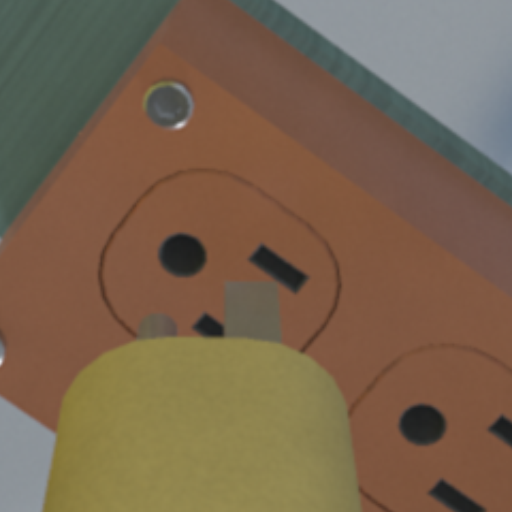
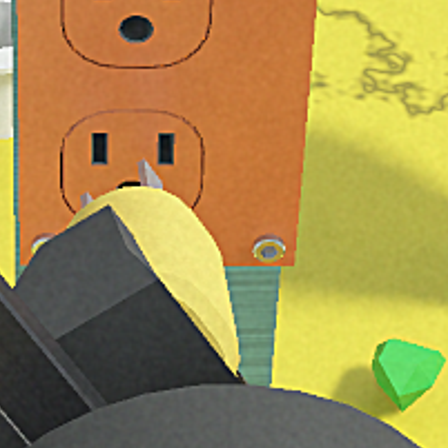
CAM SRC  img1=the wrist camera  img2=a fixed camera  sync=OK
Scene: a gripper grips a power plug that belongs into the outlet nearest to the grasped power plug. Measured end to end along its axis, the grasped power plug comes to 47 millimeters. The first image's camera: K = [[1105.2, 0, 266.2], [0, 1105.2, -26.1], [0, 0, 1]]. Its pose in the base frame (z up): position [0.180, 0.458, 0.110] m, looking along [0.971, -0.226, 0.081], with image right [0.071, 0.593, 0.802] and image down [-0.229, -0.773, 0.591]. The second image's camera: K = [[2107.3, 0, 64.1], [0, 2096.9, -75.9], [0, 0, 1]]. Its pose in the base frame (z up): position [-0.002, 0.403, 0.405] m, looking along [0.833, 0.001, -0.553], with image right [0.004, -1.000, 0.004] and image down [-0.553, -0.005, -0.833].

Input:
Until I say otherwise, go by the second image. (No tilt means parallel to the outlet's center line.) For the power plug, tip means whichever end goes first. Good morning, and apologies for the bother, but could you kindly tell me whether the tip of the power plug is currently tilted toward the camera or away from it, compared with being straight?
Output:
Away

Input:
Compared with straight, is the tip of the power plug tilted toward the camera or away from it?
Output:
The tip is tilted 9° away from the camera.

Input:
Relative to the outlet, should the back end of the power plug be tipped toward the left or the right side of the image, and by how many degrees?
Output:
Toward the left side, 3 degrees

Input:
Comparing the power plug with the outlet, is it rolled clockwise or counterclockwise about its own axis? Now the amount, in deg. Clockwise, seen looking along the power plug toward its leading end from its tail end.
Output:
Counterclockwise, 33°
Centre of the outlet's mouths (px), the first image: (218,280)
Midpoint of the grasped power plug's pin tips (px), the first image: (206,327)
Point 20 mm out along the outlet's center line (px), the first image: (198,368)
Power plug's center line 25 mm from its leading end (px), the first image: (202,489)
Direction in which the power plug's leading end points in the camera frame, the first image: [-0.04, -0.35, 0.93]
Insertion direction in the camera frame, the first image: [0.07, -0.23, 0.97]
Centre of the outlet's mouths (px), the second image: (132,169)
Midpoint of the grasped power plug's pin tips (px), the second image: (135,207)
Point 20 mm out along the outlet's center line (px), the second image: (134,239)
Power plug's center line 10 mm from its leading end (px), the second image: (139,235)
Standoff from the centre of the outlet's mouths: 10.8 mm
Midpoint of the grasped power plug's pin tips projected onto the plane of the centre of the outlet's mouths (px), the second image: (134,170)
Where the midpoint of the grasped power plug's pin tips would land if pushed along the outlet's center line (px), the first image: (216,283)

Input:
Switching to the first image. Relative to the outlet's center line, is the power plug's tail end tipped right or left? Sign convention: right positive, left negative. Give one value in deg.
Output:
8

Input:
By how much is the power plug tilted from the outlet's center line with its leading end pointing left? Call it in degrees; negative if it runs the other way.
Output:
8
